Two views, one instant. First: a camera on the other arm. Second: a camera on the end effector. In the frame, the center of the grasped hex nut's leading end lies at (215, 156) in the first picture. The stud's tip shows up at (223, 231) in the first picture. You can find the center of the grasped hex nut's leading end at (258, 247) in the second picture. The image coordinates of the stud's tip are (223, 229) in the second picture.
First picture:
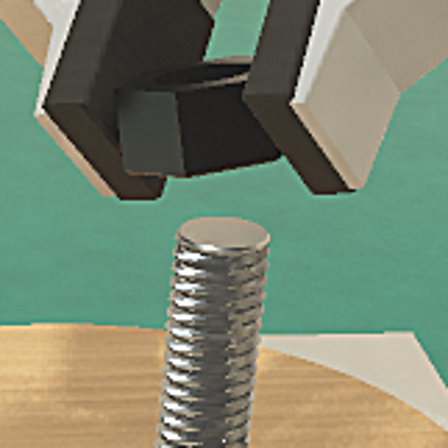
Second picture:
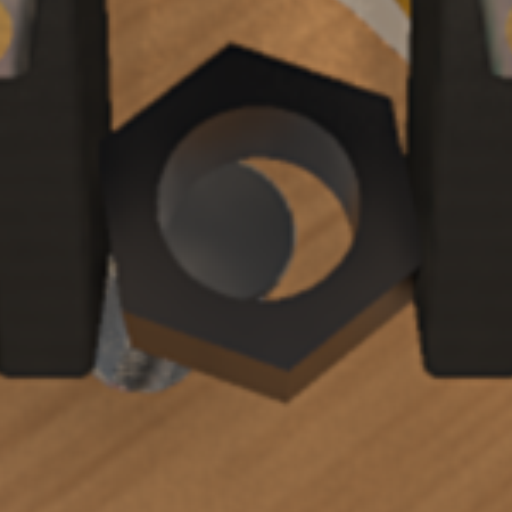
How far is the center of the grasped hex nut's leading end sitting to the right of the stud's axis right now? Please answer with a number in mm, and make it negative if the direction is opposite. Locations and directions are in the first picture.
-2
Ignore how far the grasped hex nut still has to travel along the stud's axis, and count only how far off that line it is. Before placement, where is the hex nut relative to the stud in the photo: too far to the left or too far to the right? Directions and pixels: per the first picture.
It's too far to the left.
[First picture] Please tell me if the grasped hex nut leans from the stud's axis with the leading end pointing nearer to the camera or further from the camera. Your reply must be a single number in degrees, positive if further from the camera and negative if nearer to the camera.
-7
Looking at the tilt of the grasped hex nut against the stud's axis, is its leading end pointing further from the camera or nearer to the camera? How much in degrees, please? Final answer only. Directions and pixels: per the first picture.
Nearer, 7°
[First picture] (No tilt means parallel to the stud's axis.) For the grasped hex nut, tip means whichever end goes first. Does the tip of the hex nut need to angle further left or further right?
Further left
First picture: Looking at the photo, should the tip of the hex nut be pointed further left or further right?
It should be pointed further left.
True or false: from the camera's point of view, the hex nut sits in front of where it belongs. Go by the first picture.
True
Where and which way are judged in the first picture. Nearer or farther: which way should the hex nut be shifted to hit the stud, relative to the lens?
Farther
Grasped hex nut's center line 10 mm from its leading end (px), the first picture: (205, 75)
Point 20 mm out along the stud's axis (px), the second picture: (292, 145)
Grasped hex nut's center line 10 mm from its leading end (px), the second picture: (258, 203)
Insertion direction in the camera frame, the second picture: [-0.24, 0.28, 0.93]
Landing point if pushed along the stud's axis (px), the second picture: (222, 286)
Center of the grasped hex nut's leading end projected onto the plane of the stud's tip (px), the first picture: (207, 242)
